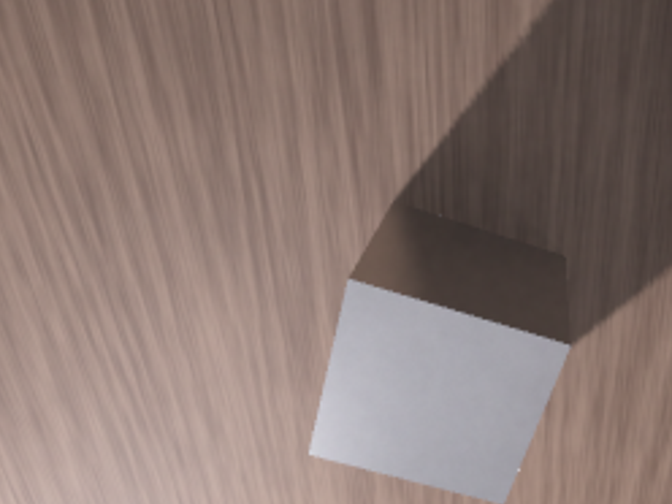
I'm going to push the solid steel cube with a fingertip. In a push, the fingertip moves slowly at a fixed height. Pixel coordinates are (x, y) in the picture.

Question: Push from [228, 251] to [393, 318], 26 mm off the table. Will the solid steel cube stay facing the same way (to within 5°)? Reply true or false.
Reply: true
